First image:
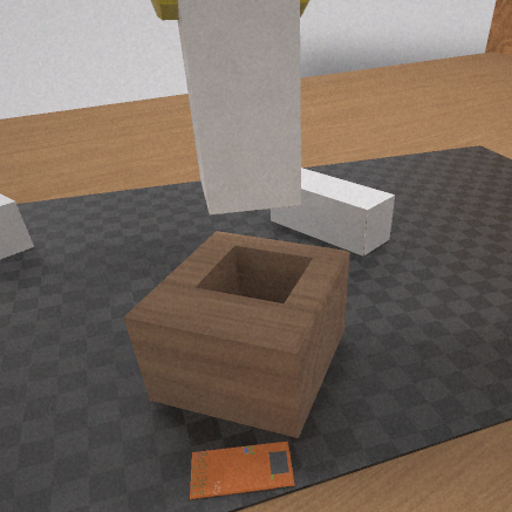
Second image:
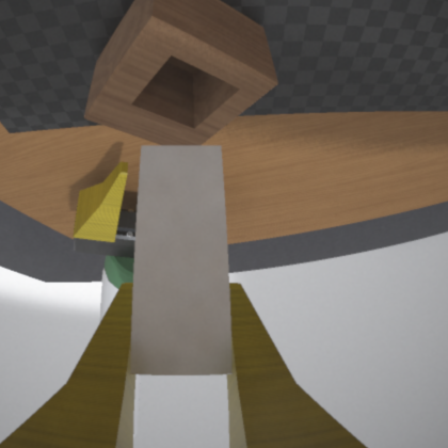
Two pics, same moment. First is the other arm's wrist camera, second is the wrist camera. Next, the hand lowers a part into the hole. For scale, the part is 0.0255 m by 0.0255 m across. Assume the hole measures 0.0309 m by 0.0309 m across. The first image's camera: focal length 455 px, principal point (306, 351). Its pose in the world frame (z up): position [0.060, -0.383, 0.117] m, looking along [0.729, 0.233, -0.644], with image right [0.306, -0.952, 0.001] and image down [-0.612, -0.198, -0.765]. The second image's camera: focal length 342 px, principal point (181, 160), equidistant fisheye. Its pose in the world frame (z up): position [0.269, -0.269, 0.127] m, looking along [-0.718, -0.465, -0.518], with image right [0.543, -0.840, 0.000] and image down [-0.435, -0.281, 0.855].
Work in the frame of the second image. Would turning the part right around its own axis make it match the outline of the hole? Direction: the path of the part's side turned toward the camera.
Yes
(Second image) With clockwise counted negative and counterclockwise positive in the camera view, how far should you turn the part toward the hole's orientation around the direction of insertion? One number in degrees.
-32.9°
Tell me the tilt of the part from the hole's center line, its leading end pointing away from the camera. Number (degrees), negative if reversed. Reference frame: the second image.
0.0
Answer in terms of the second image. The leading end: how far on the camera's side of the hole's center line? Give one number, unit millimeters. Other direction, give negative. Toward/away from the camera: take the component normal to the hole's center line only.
-3.8
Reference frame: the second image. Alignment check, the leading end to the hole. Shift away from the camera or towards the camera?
Towards
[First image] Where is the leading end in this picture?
(248, 193)
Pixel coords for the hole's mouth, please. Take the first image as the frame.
(256, 271)
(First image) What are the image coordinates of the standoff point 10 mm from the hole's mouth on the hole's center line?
(254, 245)
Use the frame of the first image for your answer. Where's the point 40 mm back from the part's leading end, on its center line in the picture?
(235, 27)
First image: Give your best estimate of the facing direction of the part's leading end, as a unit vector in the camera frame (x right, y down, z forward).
[0.00, 0.77, 0.64]
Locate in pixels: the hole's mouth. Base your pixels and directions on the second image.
(184, 96)
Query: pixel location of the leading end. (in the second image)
(181, 165)
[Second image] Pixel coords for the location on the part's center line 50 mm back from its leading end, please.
(181, 311)
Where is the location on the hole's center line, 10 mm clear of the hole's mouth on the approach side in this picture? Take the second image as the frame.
(184, 116)
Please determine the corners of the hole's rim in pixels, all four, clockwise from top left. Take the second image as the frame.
(171, 55), (240, 89), (194, 128), (131, 104)
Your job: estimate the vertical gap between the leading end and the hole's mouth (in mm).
28.8 mm
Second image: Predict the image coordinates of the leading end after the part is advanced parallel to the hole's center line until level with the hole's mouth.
(181, 102)
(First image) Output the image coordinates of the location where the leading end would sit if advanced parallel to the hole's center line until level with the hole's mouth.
(255, 277)
